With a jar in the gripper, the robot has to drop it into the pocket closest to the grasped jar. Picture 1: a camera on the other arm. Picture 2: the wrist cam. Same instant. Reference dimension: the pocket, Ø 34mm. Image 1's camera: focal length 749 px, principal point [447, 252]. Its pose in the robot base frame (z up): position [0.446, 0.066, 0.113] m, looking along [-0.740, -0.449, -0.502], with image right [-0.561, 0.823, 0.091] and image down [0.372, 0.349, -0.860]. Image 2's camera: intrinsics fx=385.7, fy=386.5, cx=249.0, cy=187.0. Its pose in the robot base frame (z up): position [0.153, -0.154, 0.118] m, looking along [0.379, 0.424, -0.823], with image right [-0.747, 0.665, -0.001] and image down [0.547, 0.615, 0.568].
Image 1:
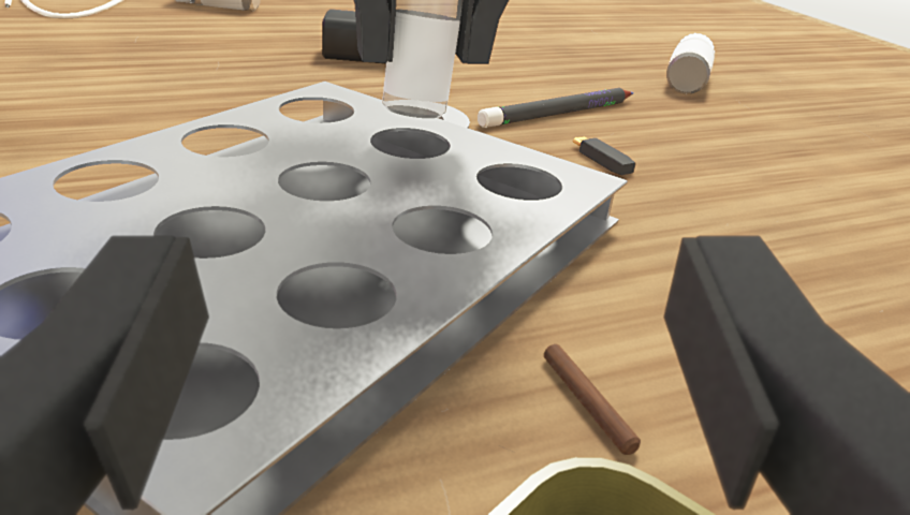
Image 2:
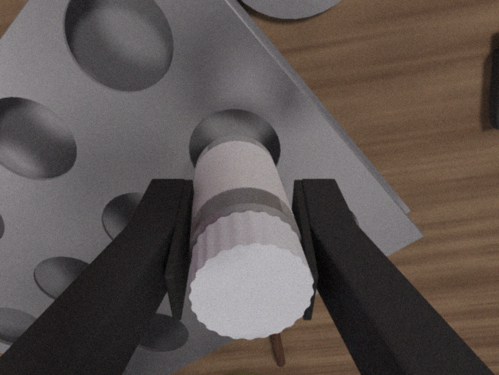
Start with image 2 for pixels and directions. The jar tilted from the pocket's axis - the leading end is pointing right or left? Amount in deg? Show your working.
Leading end at [234, 170]
50 mm back along its center line: [247, 262]
If it were straight, that would be at [228, 284]
The difference has a component of 17.9 px right
At about 4.34 px/mm, that's 17.9 / 4.34 = 4.1 mm
Its tail end leans asin(4.1 / 50) = 5° that way, so its leading end points left
Final answer: Left, 5 degrees
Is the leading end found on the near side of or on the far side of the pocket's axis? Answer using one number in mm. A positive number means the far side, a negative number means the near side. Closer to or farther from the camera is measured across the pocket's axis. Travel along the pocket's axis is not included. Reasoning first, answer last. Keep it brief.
Image 2: leading end at [234, 170], pocket at [234, 152]
Image 1: leading end at [413, 111], pocket at [410, 142]
Let g be the gap along the axis, d the offset away from image 2's camera, and s the offset to the right in image 2
s ≈ 0.5 mm
In image 2 it looks 6.3 mm out along the axis: 0.49 g + 0.87 d = 6.3
In image 1 it looks 12.7 mm out along the axis: 0.93 g - 0.37 d + 0.06 s = 12.7
Solving: g = 13.5 mm, d = -0.4 mm
Final answer: -0.4
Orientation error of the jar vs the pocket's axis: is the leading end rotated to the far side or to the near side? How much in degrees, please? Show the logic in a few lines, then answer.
If it were straight, the jar would be seen about 32° from end-on
It's seen about 25° from end-on
Its tail end leans 32 - 25 = 7° to the near side, so its leading end points to the far side
Final answer: Far side, 7 degrees
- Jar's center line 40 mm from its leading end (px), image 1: [427, 11]
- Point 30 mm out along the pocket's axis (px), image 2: [231, 200]
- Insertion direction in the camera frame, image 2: [0.00, -0.57, 0.82]
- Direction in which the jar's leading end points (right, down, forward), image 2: [-0.09, -0.45, 0.89]
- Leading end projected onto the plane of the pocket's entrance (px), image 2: [236, 151]
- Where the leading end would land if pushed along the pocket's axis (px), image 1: [411, 142]
